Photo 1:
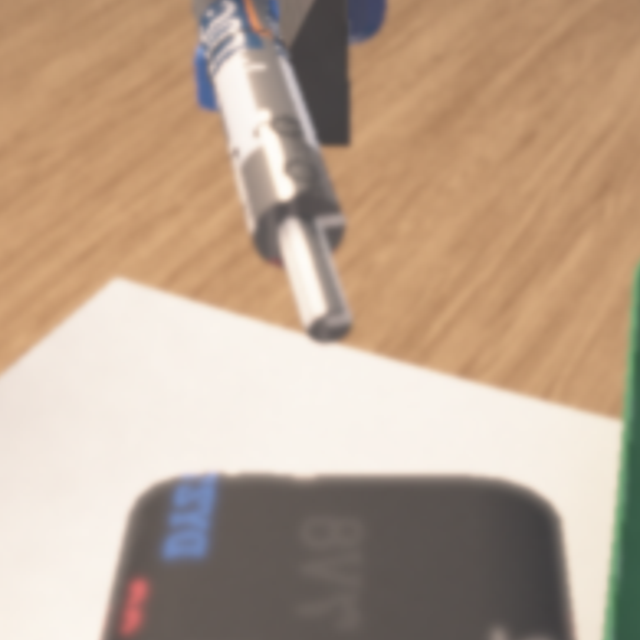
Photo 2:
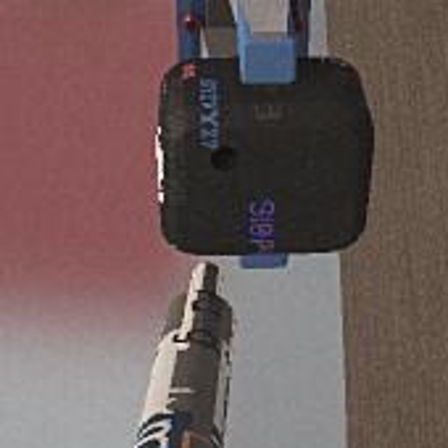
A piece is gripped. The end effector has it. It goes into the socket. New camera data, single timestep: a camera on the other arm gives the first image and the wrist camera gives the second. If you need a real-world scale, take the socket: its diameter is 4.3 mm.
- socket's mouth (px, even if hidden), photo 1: [254, 546]
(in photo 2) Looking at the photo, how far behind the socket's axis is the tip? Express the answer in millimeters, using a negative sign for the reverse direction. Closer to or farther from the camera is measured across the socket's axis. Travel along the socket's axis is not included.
4.1
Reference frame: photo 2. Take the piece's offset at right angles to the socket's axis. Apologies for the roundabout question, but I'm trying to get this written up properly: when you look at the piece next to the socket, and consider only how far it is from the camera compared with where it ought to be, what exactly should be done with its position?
Move it closer to the camera
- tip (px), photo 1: [329, 328]
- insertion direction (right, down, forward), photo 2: [-0.01, -0.48, 0.88]
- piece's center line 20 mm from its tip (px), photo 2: [194, 355]
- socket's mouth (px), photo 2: [225, 158]
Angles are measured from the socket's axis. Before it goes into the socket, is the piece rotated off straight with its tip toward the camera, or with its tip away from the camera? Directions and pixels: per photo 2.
It's rotated with its tip away from the camera.
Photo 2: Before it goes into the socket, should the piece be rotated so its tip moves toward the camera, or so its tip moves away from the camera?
It should be rotated so its tip moves toward the camera.
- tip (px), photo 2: [207, 275]
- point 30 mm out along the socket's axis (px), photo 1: [289, 279]
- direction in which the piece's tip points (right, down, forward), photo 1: [0.28, 0.53, -0.80]
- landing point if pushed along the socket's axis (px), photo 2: [206, 182]
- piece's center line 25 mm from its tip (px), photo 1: [273, 148]
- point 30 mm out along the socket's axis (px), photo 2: [231, 304]
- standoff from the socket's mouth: 20.1 mm
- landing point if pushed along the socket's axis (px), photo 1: [313, 521]
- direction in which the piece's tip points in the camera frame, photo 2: [0.07, -0.23, 0.97]
